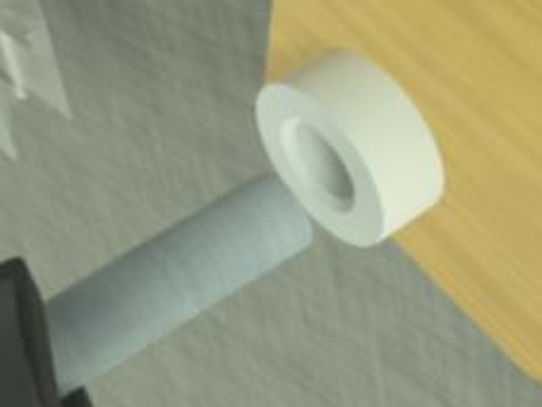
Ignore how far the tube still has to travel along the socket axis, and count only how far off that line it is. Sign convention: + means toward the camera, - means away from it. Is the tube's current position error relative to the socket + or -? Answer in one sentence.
The error is +.

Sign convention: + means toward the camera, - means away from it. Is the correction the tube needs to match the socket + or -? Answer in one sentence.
The correction is -.

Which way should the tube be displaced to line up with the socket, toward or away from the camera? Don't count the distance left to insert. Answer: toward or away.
away

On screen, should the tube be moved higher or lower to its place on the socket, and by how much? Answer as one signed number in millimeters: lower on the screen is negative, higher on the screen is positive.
+2.0 mm

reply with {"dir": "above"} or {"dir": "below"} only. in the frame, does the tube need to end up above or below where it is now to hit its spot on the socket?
{"dir": "above"}

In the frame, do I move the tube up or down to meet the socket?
up

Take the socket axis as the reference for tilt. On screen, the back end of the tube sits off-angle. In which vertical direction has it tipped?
Up
